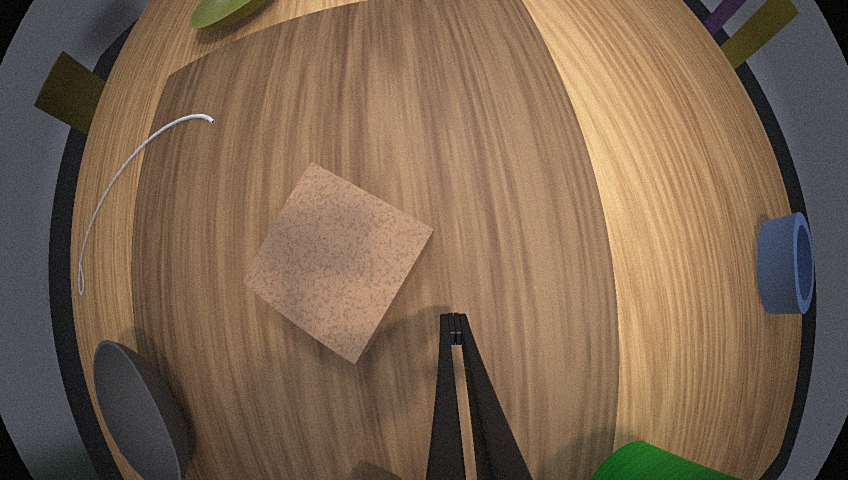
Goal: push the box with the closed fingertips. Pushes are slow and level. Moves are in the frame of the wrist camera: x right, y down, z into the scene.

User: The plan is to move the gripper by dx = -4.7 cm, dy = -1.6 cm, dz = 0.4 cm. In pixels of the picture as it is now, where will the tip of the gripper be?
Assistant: (355, 284)

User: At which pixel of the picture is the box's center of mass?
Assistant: (338, 260)

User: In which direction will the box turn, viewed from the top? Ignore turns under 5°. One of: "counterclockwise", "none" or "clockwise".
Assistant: clockwise

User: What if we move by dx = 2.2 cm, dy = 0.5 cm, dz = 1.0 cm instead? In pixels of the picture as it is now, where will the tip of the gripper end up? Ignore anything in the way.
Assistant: (492, 322)

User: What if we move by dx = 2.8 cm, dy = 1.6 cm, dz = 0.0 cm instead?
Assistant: (507, 347)
